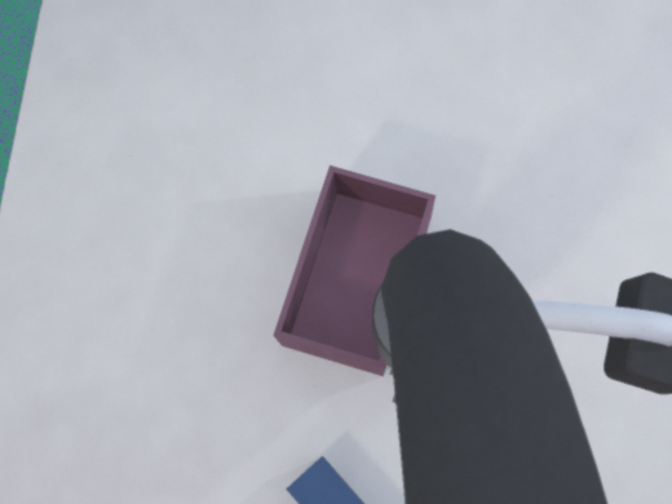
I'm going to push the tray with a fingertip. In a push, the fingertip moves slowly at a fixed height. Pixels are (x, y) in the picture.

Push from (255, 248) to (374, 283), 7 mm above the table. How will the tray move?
It slides along with almost no turn.
